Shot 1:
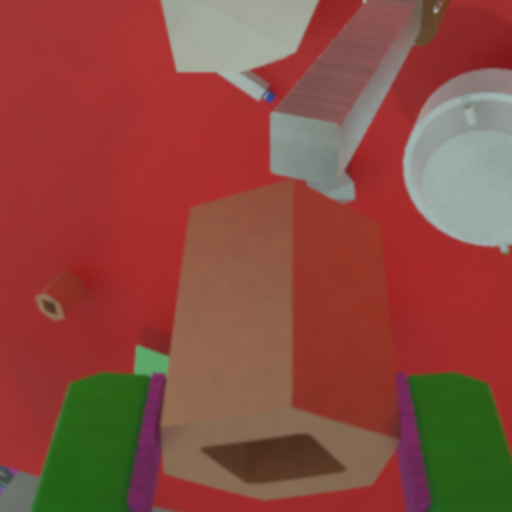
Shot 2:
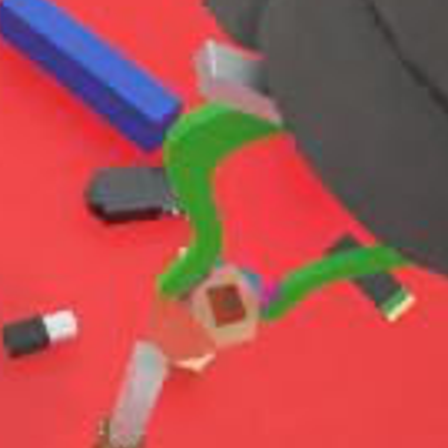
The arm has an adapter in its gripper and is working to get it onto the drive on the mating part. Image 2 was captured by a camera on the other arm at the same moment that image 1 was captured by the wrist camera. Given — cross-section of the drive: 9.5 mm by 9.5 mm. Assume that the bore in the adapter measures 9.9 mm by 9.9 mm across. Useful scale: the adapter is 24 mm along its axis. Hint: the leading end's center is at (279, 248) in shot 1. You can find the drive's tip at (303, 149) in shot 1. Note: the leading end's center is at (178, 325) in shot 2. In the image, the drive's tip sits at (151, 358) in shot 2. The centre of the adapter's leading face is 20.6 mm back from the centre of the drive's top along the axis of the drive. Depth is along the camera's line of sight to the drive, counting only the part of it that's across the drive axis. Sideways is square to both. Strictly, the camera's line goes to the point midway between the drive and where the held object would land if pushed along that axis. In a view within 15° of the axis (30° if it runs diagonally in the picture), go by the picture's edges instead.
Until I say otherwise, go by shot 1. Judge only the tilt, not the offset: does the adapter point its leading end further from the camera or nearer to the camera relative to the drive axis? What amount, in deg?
nearer, 3 degrees
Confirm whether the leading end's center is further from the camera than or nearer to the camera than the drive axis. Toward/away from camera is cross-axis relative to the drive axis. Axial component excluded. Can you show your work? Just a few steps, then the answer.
Shot 1: leading end at (279, 248), drive at (303, 149)
Shot 2: leading end at (178, 325), drive at (151, 358)
Let g be the gap along the axis, d the offset away from shot 1's camera, and s the offset to the right in shot 1
s ≈ 4.0 mm
In shot 1 it looks 10.1 mm out along the axis: 0.58 g + 0.82 d - 0.03 s = 10.1
In shot 2 it looks 10.7 mm out along the axis: 0.46 g - 0.88 d - 0.12 s = 10.7
Solving: g = 20.5 mm, d = -2.0 mm
=> nearer
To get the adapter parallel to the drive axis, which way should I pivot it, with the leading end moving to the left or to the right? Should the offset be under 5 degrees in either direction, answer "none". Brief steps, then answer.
Leading end at (279, 248)
20 mm back along its center line: (276, 419)
If it were straight, that would be at (196, 379)
The difference has a component of 90.1 px to the right
At about 11.43 px/mm, that's 90.1 / 11.43 = 7.9 mm
Its rear end leans asin(7.9 / 20) = 23° that way, so its leading end points to the left
=> right
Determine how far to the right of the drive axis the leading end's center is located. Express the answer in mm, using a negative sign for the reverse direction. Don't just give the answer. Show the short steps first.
Leading end at (279, 248), drive at (303, 149)
Gap along the axis ≈ 20.6 mm
Pushed straight on, it lands at (336, 155)
Its miss has a component of 30.6 px to the right
Scale that way ≈ 7.65 px/mm
Offset = 30.6 / 7.65 = 4.0 mm
=> 4.0
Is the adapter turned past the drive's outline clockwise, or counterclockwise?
counterclockwise
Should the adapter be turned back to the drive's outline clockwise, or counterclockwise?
clockwise
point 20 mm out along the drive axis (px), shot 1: (243, 235)
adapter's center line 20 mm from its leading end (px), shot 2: (217, 308)
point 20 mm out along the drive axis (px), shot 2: (162, 326)
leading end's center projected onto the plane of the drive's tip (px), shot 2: (166, 358)
